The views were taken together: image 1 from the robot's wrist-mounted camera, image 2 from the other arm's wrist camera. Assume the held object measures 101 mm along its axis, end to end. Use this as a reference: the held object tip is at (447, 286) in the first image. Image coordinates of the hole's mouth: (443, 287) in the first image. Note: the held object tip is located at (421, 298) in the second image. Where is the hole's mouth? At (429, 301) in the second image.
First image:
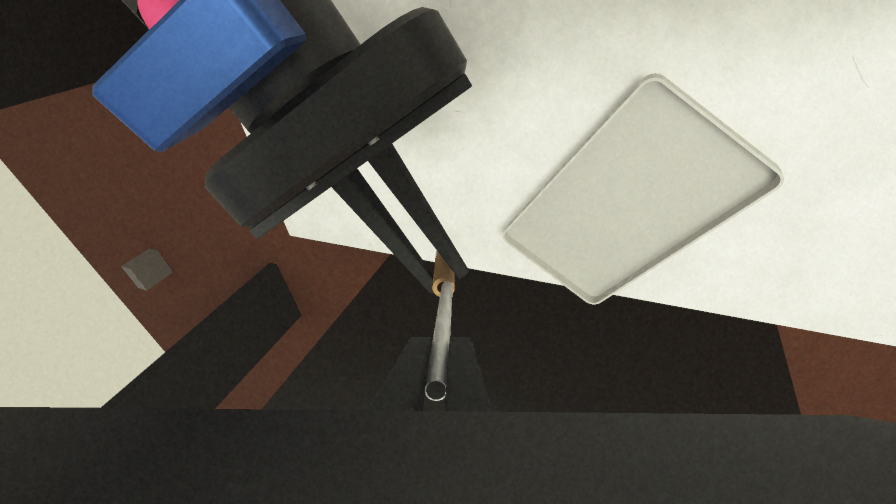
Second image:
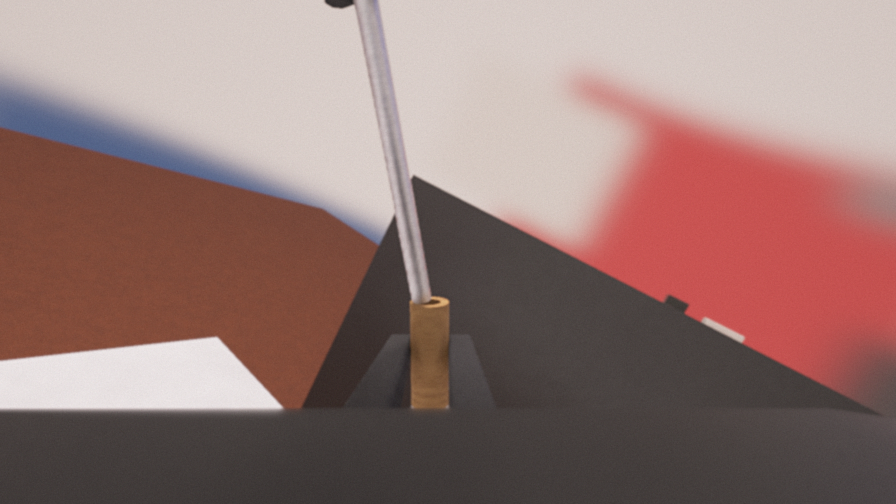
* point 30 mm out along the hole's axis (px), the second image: (428, 197)

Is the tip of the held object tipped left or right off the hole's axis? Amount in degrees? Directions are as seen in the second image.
right, 8.8°

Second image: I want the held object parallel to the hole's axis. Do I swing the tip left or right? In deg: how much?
left, 8.8°
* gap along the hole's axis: 1 mm

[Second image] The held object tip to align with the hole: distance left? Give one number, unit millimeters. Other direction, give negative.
-2

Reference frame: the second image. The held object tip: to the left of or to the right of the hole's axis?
left
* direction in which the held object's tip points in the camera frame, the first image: [0.02, -0.16, 0.99]
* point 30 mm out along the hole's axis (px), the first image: (441, 322)

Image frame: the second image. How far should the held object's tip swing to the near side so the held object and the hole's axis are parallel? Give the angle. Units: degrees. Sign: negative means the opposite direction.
12.9

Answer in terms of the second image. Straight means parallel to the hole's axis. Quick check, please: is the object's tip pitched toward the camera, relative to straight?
No
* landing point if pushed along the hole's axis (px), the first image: (447, 285)
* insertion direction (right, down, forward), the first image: [0.01, -0.42, 0.91]
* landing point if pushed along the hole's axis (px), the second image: (421, 301)
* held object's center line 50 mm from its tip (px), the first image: (443, 320)

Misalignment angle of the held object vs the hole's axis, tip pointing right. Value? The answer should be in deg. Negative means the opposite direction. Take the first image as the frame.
1.3
